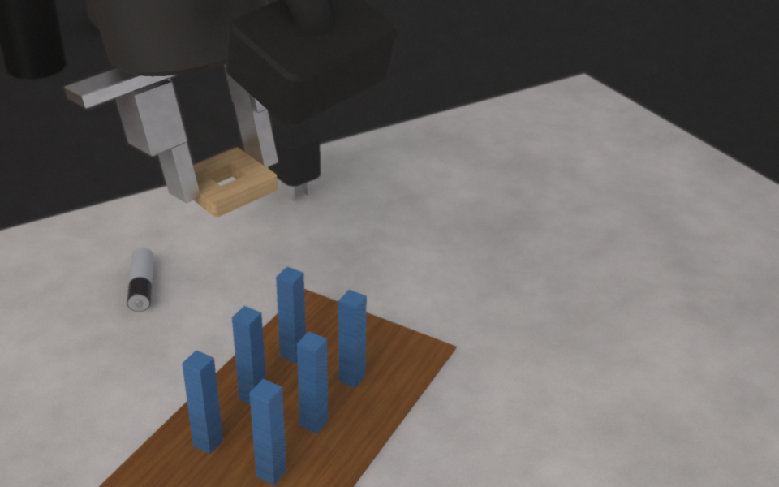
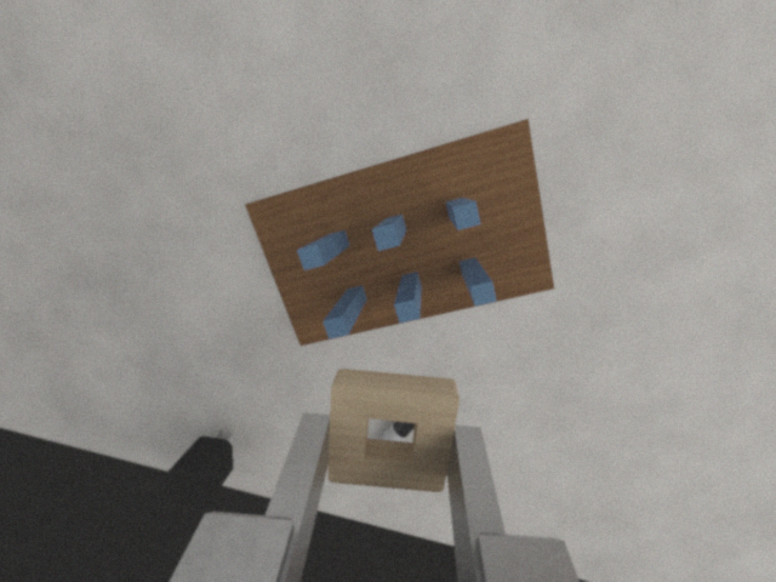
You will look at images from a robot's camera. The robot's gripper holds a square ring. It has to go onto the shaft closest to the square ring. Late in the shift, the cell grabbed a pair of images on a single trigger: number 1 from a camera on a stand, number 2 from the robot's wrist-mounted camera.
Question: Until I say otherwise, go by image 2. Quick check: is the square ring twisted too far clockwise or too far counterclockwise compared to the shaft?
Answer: clockwise
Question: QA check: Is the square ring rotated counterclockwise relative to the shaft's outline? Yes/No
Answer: No
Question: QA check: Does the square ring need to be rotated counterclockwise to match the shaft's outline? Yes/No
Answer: Yes
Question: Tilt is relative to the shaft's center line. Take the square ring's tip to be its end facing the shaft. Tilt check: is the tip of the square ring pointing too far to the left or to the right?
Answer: left
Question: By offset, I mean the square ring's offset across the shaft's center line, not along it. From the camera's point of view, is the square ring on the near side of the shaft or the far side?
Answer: The far side.
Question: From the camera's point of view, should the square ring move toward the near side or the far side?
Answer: Toward the near side.
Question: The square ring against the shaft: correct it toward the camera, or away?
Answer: toward the camera
